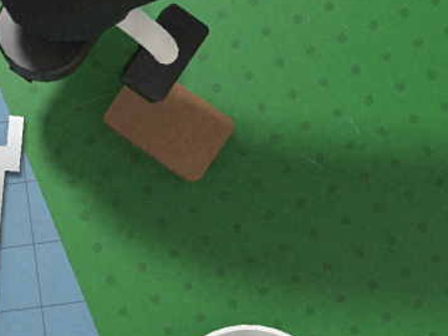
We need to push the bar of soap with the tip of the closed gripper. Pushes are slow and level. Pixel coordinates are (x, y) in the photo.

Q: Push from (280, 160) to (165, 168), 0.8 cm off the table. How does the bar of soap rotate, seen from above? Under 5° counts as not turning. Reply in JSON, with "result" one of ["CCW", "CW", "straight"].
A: {"result": "CW"}
